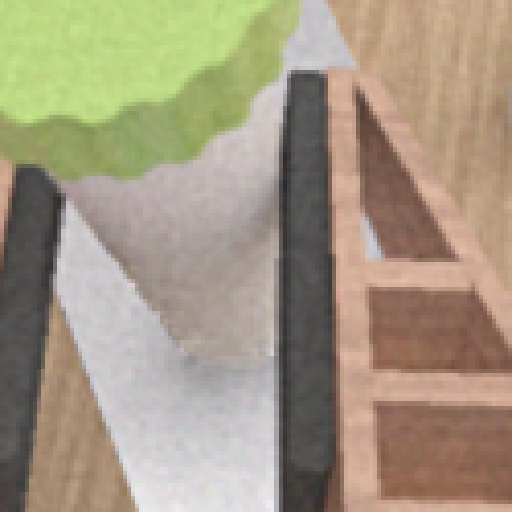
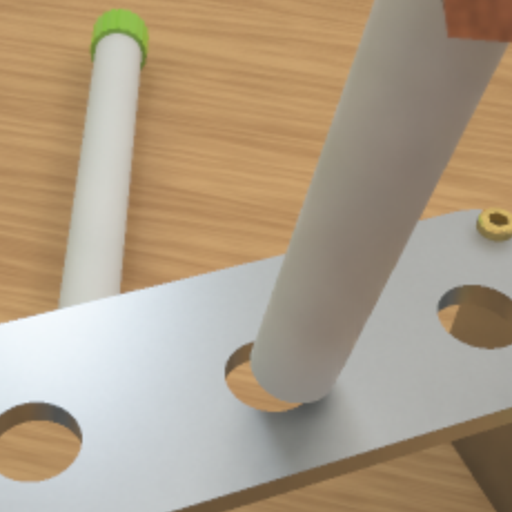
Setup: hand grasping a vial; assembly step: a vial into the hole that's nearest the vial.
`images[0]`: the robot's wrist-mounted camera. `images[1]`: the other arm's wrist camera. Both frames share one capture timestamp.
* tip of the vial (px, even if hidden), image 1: [232, 308]
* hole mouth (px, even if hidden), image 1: [233, 283]
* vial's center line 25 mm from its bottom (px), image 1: [217, 269]
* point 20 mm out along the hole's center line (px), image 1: [245, 223]
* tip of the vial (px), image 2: [292, 368]
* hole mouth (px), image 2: [270, 374]
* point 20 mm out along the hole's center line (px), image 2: [286, 272]
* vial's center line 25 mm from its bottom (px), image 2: [342, 251]
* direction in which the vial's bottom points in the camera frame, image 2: [-0.13, 0.53, 0.84]
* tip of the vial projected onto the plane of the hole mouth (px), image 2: [290, 376]
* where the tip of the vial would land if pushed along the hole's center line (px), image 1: [231, 312]

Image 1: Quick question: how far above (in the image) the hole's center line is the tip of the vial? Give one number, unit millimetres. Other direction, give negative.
-2.9

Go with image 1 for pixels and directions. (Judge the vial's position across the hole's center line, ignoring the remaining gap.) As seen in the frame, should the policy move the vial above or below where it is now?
Above

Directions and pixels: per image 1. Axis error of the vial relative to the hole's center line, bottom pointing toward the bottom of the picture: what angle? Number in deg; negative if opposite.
-7
